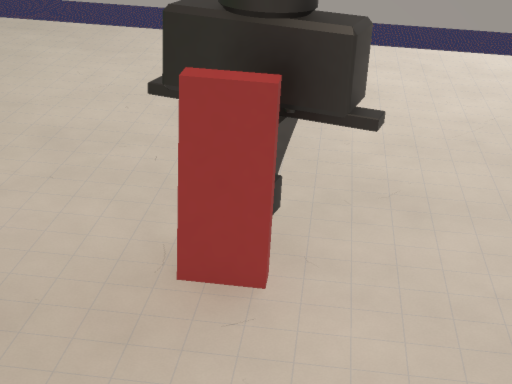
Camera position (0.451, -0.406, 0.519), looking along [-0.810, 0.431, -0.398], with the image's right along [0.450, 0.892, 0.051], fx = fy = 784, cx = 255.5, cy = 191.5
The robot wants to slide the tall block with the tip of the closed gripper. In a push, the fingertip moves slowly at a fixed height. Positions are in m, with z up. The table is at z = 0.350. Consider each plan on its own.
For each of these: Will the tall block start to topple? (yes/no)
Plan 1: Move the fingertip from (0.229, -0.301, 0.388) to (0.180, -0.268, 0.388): yes
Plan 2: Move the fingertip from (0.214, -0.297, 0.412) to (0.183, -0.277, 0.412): yes
